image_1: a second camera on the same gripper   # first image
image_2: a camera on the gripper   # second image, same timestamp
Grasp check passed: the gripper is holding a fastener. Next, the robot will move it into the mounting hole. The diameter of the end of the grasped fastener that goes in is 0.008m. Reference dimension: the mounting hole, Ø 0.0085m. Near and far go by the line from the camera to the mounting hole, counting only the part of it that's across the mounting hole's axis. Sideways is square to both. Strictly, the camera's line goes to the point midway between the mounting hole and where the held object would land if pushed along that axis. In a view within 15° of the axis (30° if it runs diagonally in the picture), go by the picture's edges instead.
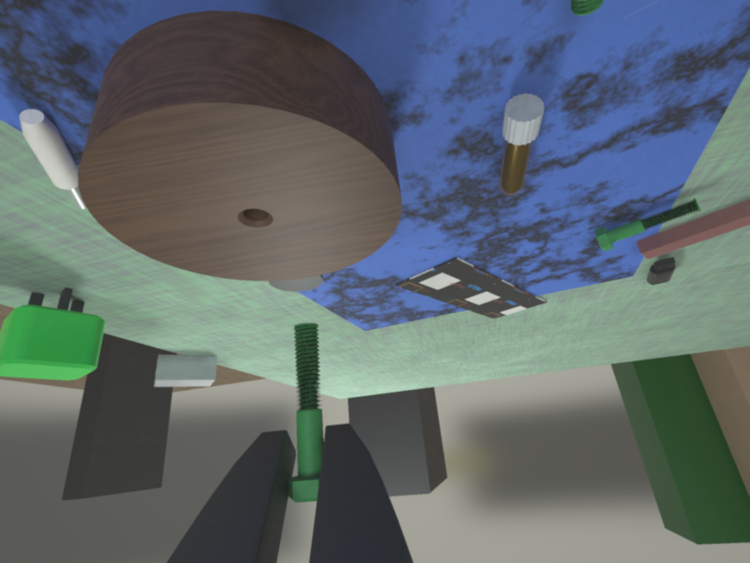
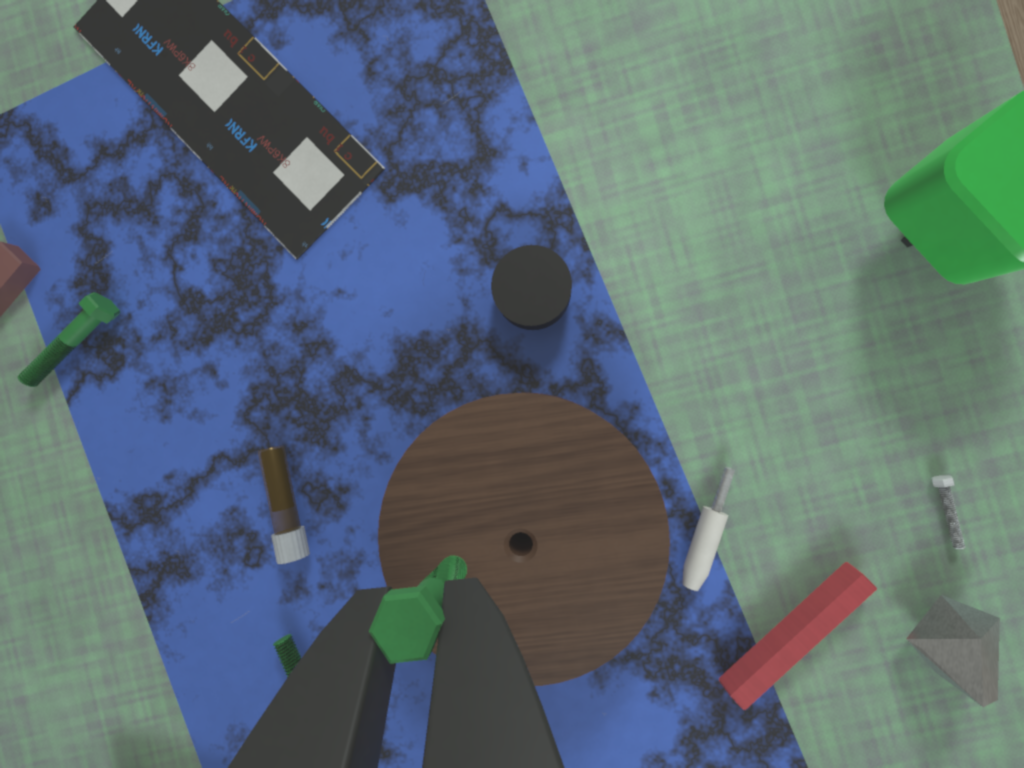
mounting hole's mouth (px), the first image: [255, 218]
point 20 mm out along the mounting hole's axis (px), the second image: [516, 564]
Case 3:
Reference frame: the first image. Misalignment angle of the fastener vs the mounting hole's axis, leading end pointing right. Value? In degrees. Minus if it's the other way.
-1.3
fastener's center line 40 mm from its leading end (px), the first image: [311, 460]
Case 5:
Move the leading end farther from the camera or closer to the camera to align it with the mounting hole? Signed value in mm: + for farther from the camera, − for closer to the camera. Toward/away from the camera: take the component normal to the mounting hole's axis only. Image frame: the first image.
-0.6
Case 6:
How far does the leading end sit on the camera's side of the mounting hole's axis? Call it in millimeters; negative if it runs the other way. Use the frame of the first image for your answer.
-0.6
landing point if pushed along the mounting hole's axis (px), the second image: [475, 532]
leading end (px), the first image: [306, 325]
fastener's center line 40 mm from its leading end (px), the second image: [416, 613]
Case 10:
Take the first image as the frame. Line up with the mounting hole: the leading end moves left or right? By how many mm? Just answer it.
left, 16.7 mm
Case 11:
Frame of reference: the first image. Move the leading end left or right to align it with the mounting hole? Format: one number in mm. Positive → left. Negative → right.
16.7
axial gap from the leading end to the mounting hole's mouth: 39.1 mm
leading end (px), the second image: [453, 569]
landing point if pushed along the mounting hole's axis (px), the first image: [304, 221]
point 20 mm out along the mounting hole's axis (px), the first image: [253, 270]
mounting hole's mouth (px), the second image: [520, 545]
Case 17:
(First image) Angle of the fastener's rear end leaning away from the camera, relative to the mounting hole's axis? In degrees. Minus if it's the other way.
5.9
